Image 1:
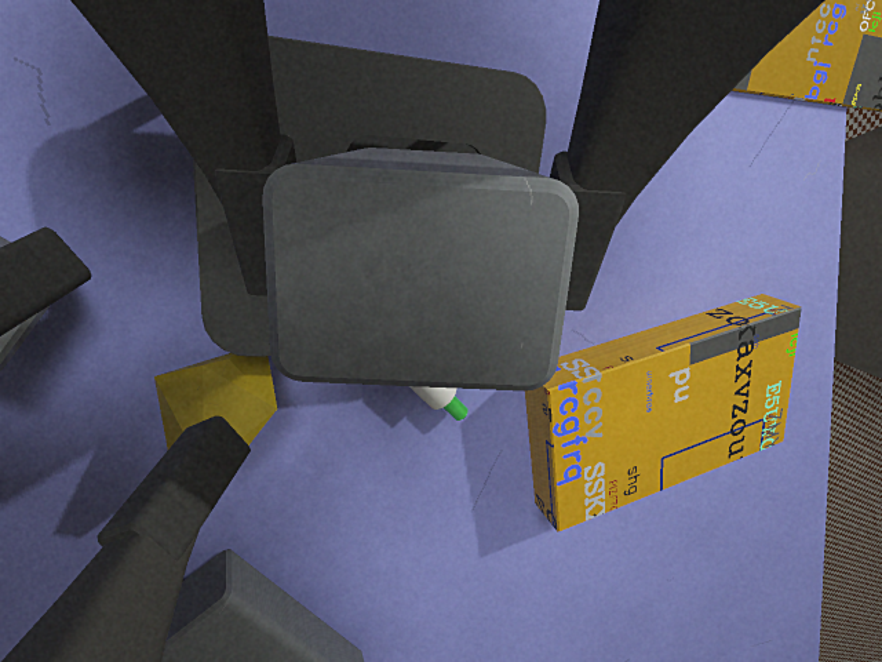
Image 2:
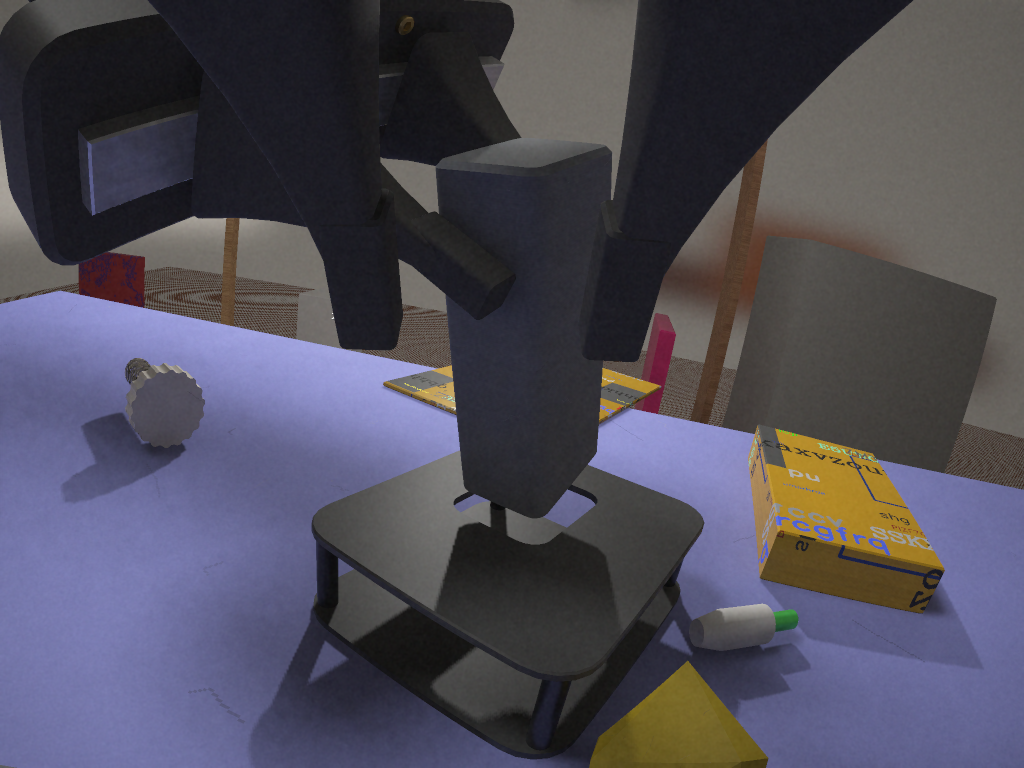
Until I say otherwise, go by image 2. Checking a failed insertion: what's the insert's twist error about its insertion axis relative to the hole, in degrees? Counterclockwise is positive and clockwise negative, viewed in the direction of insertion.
1.9°
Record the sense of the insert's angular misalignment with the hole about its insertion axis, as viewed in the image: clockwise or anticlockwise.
anticlockwise
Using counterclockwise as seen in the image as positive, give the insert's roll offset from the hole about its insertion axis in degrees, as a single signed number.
1.9
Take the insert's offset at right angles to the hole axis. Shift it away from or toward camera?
Away
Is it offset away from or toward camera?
Toward
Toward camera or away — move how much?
0.9 mm away from the camera.
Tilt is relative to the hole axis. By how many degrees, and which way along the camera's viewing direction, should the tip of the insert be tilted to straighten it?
16.3° toward the camera
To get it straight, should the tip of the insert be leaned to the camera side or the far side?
Lean it 16.3° to the camera side.
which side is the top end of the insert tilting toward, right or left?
left
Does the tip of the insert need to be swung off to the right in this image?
No.
